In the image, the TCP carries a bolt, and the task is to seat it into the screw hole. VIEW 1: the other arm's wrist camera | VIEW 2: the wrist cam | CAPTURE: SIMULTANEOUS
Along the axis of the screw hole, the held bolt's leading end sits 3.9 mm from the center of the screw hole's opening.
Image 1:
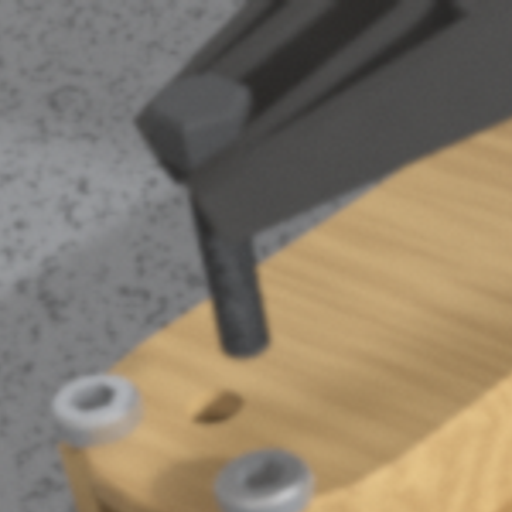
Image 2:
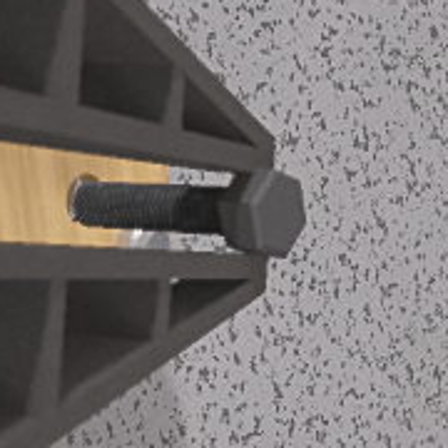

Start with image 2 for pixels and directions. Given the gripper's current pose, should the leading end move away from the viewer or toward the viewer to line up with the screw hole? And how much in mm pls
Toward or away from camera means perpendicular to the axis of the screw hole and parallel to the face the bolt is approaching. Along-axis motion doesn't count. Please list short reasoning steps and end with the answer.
Image 2: leading end at [87, 204], screw hole at [85, 199]
Image 1: leading end at [245, 345], screw hole at [214, 406]
Let g be the gap along the axis, d the offset away from image 2's camera, and s the offset downward in image 2
s ≈ 0.4 mm
In image 2 it looks 0.3 mm out along the axis: 0.71 g + 0.7 d = 0.3
In image 1 it looks 3.4 mm across the axis (right is positive): -0.98 d - 0.22 s = 3.4
Solving: g = 3.9 mm, d = -3.6 mm
Answer: away, 3.6 mm
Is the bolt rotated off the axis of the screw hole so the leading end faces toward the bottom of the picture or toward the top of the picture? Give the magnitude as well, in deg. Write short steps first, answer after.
Leading end at [87, 204]
20 mm back along its center line: [276, 213]
If it were straight, that would be at [274, 233]
The difference has a component of 20.3 px toward the top of the picture
At about 13.11 px/mm, that's 20.3 / 13.11 = 1.5 mm
Its tail end leans asin(1.5 / 20) = 4° that way, so its leading end points toward the bottom of the picture
Answer: down, 4°
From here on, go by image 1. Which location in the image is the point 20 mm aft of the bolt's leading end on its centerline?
[198, 105]
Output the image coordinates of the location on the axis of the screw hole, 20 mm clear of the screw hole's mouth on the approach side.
[156, 165]
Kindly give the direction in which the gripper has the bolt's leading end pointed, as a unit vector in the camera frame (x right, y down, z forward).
[0.10, 0.66, 0.74]
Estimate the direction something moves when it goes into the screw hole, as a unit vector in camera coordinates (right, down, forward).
[0.13, 0.71, 0.69]
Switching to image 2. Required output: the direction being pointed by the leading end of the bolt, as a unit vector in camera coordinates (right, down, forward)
[-0.78, -0.04, 0.63]
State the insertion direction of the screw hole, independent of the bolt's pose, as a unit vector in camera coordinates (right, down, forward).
[-0.77, -0.12, 0.63]
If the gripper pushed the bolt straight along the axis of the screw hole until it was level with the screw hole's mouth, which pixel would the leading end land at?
[55, 198]
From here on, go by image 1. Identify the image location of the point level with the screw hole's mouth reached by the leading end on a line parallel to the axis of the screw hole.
[255, 388]
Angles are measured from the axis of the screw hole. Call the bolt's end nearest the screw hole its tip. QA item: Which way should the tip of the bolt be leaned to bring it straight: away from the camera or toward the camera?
The tip should be leaned 4° toward the camera.
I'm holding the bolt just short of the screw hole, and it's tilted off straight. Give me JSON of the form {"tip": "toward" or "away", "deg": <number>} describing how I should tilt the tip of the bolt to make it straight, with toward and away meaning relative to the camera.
{"tip": "toward", "deg": 4}
